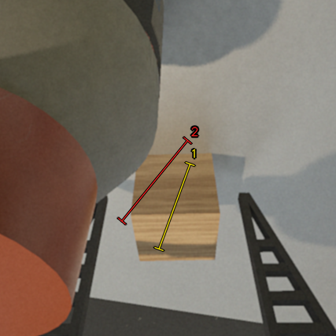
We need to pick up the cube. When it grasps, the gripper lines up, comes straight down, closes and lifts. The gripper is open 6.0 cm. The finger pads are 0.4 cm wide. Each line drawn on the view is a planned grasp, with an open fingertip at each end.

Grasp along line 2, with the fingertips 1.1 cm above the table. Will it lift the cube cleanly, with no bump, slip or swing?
No.
